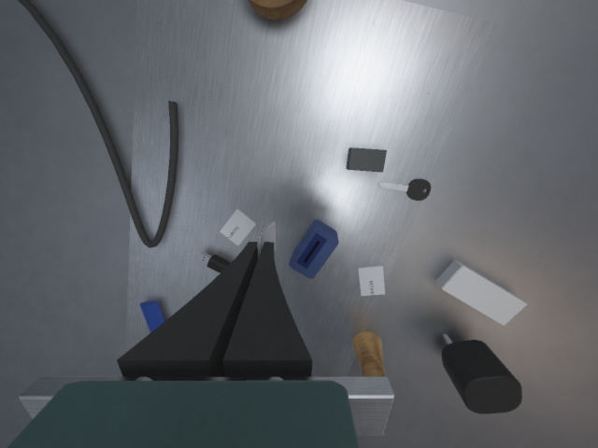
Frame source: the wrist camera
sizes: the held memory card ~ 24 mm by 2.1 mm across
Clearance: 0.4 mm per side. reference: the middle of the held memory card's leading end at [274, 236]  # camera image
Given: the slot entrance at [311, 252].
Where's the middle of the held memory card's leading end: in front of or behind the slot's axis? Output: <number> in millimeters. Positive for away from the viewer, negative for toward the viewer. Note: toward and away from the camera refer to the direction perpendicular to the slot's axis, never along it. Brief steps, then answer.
Leading end at [274, 236], slot at [311, 252]
Gap along the axis ≈ 19.0 mm
Pushed straight in, it lands at [279, 229]
Its miss has a component of 10.6 px toward the viewer
Scale that way ≈ 1.06 px/mm
Offset = 10.6 / 1.06 = 10.0 mm
So: -10.0
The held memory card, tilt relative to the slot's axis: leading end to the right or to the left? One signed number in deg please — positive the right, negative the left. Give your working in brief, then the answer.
Leading end at [274, 236]
30 mm back along its center line: [260, 251]
If it were straight, that would be at [264, 250]
The difference has a component of 4.7 px to the left
At about 1.49 px/mm, that's 4.7 / 1.49 = 3.2 mm
Its tail end leans asin(3.2 / 30) = 6° that way, so its leading end points to the right
So: 6
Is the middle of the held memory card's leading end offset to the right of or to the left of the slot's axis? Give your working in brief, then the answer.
Leading end at [274, 236], slot at [311, 252]
Gap along the axis ≈ 19.0 mm
Pushed straight in, it lands at [279, 229]
Its miss has a component of 38.2 px to the left
Scale that way ≈ 1.13 px/mm
Offset = 38.2 / 1.13 = 33.8 mm
So: Left
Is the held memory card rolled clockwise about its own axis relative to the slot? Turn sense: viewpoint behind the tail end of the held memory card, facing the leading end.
No
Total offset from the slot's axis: 35.1 mm
